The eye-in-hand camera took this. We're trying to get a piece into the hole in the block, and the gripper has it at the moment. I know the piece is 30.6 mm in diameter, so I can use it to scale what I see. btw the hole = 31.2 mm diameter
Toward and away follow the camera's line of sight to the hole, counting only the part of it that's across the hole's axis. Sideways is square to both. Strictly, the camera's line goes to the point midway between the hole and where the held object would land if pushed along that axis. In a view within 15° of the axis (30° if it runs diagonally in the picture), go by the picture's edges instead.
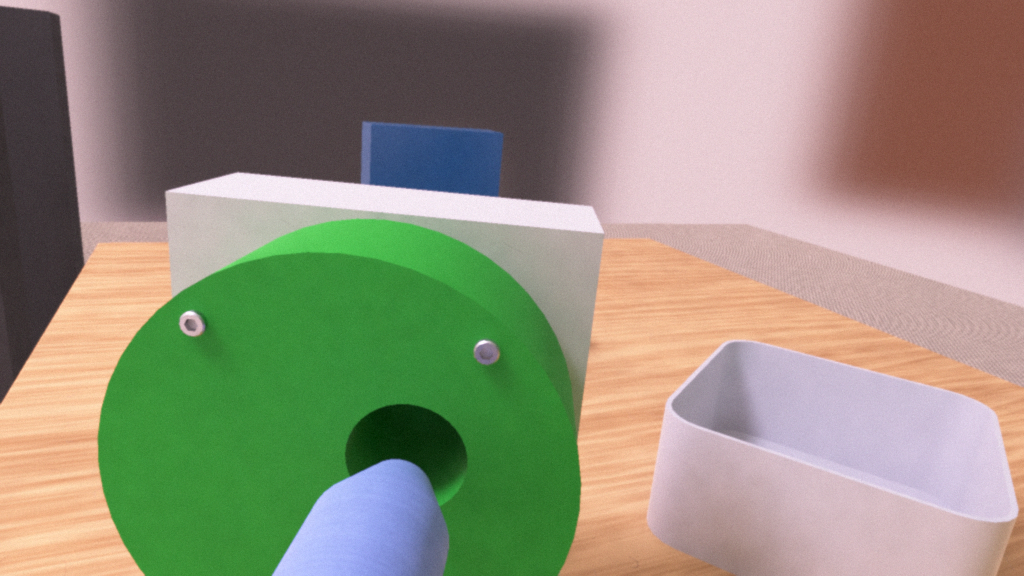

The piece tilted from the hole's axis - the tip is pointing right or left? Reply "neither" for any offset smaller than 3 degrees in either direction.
neither
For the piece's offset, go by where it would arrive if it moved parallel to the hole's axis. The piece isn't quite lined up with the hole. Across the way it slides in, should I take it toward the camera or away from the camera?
toward
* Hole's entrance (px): [406, 459]
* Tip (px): [397, 490]
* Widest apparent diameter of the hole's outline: 123 px
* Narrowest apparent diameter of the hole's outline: 107 px
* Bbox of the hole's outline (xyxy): [345, 404, 467, 513]
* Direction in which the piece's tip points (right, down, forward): [0.05, -0.27, 0.96]
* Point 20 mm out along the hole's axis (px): [388, 507]
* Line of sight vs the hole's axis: 33 degrees
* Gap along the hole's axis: 0.94 cm
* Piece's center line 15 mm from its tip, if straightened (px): [383, 529]
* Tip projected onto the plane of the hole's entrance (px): [405, 468]
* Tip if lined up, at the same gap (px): [398, 480]
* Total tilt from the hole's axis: 1 degree
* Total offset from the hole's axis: 0.25 cm
